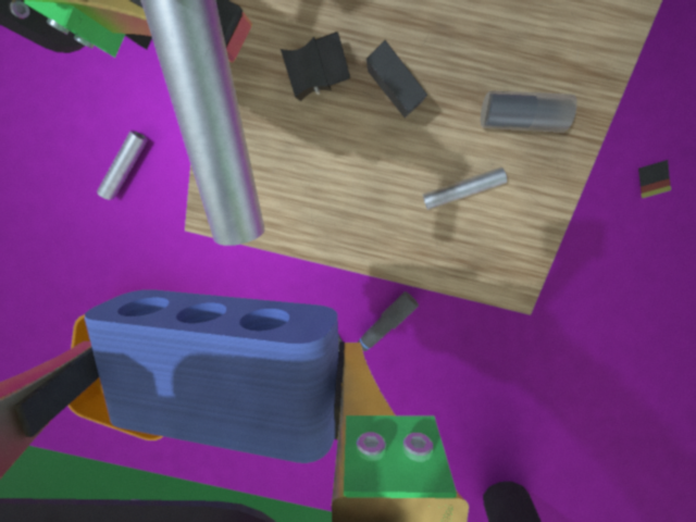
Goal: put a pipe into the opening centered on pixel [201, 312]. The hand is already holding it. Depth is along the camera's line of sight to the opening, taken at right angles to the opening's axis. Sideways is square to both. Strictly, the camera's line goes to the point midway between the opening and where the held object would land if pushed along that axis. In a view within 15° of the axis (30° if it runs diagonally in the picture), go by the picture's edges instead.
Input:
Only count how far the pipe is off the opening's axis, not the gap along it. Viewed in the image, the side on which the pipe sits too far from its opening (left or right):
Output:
Right
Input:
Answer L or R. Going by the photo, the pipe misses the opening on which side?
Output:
R
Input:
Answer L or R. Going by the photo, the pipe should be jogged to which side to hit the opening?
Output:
L
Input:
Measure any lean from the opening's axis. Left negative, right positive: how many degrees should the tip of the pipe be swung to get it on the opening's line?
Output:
-9°
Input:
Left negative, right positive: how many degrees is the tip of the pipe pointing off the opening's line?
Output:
9°
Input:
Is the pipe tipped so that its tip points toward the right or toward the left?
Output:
Its tip points toward the right.
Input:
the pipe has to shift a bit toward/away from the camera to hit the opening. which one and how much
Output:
away, 8.2 mm
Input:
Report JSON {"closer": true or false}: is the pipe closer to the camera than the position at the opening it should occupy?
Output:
{"closer": true}
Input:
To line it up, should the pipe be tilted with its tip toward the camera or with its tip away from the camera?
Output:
Tilt it 12° with its tip toward the camera.
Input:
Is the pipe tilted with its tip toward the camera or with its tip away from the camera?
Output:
It's tilted 12° with its tip away from the camera.
